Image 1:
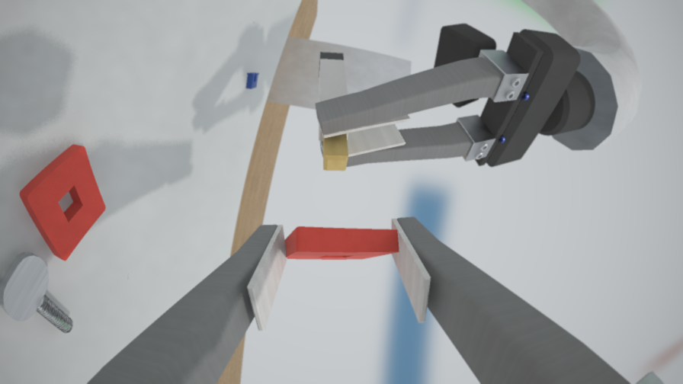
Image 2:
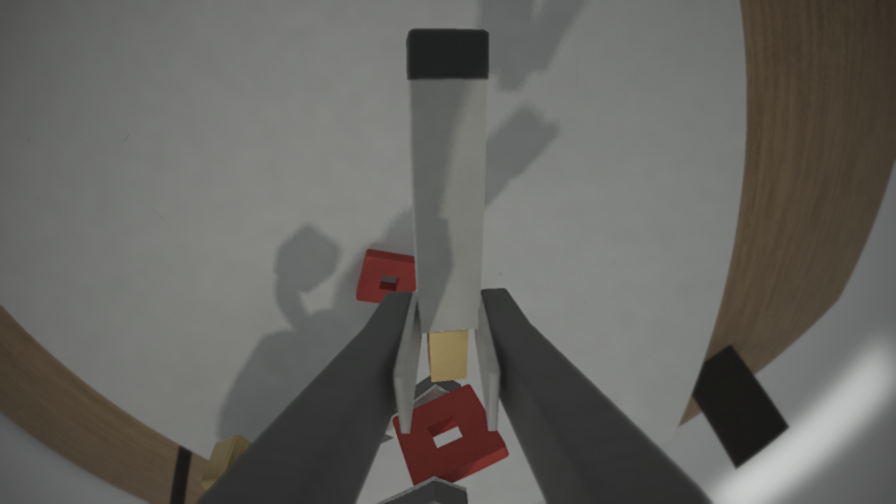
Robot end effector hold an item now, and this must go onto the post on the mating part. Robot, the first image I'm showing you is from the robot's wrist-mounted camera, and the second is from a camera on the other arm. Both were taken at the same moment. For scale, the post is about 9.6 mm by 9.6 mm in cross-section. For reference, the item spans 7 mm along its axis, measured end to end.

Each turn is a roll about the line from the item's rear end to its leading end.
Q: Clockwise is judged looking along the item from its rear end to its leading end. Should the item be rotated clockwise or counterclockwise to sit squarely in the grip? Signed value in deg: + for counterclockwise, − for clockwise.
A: +18.7
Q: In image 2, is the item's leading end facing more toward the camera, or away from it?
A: toward
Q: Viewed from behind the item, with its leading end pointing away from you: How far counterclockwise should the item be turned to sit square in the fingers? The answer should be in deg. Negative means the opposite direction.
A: +18.7
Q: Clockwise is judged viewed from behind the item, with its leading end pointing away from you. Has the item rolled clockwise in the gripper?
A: yes
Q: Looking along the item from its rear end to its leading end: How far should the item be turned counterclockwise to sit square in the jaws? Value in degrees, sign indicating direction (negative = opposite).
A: +18.7
